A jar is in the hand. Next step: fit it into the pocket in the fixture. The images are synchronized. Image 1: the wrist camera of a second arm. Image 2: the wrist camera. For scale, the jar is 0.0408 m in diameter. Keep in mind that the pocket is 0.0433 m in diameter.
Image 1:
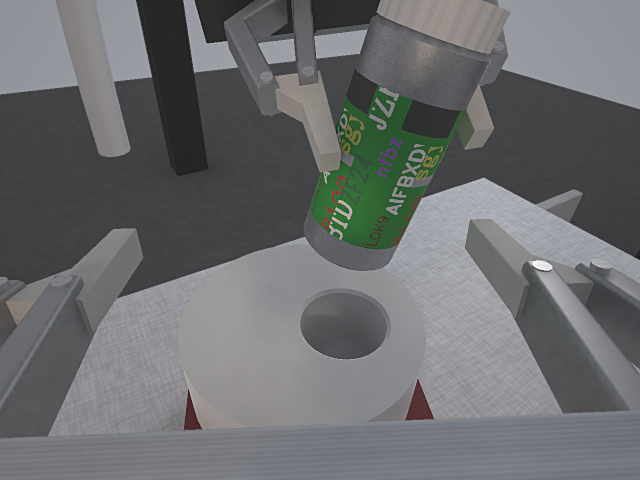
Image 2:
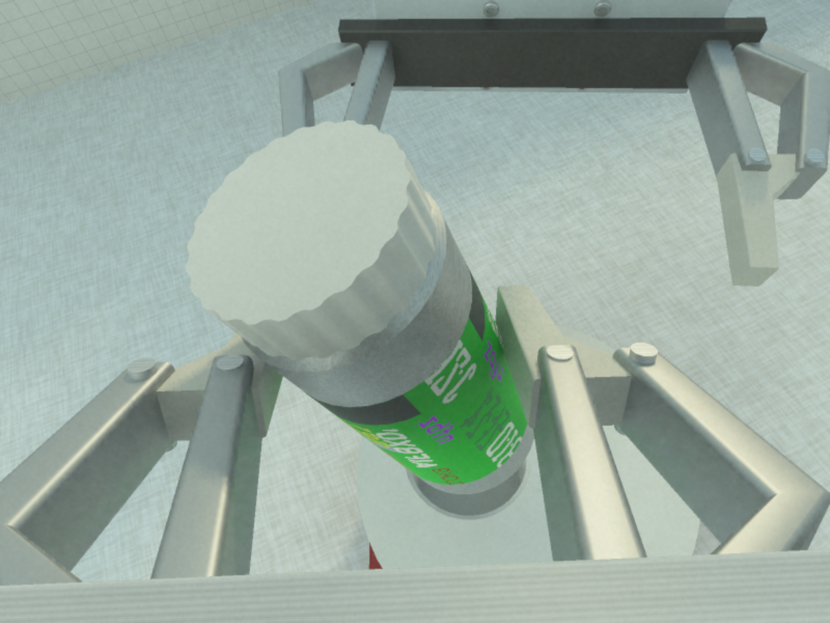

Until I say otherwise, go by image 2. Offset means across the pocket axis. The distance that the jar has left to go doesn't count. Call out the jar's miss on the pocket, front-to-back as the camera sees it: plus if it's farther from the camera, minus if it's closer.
-5.3 mm
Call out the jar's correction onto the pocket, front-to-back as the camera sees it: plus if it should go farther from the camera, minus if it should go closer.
+5.3 mm
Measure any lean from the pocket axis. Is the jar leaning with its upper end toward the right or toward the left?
Its upper end is leaning toward the left.
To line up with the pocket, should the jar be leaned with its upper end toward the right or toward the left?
Its upper end should be leaned toward the right.
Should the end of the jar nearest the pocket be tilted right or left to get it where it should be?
left
